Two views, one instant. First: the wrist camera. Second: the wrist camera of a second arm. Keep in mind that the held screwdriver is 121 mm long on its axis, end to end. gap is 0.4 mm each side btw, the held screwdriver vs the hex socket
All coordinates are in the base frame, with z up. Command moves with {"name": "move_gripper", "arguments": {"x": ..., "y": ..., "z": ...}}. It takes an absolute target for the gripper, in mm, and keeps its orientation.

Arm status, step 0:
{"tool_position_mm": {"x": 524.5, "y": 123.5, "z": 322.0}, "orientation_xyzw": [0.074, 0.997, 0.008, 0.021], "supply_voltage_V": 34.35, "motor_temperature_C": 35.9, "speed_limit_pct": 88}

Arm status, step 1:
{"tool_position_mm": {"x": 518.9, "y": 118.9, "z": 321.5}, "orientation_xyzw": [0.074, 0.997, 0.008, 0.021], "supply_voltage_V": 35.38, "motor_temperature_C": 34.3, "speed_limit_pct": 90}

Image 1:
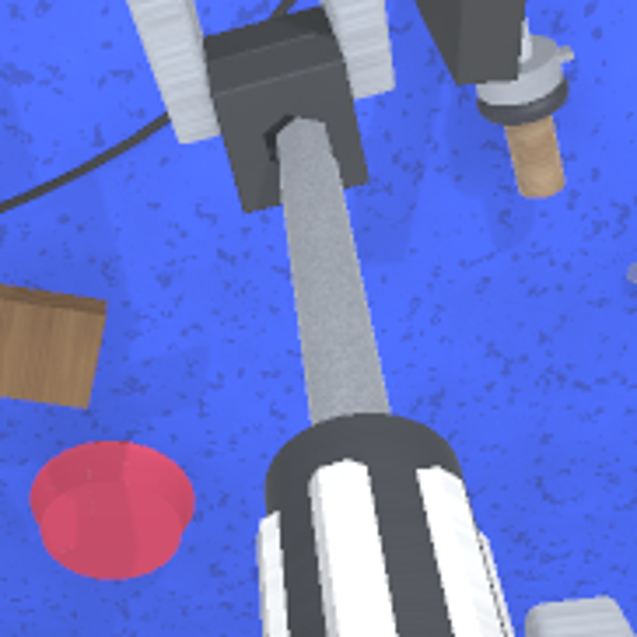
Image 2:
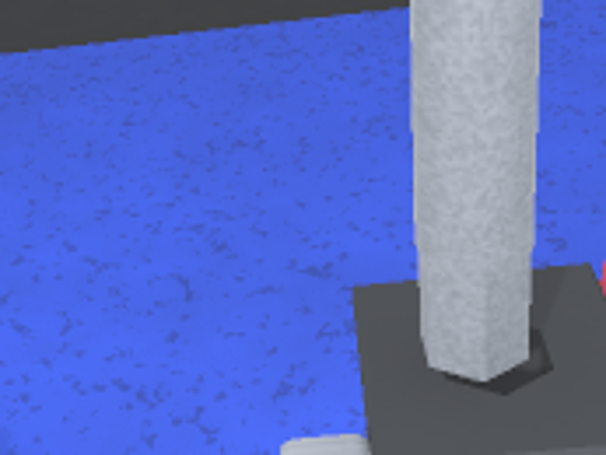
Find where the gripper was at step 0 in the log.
{"x": 524.5, "y": 123.5, "z": 322.0}
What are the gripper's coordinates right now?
{"x": 518.9, "y": 118.9, "z": 321.5}
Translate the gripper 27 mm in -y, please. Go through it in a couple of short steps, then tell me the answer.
Now at {"x": 518.9, "y": 118.9, "z": 321.5}
Move by {"x": 0.0, "y": -27.0, "z": 0.0}
x: 518.9 + 0.0 = 518.9
y: 118.9 - 27.0 = 91.9
z: 321.5 + 0.0 = 321.5
Answer: {"name": "move_gripper", "arguments": {"x": 518.9, "y": 91.9, "z": 321.5}}
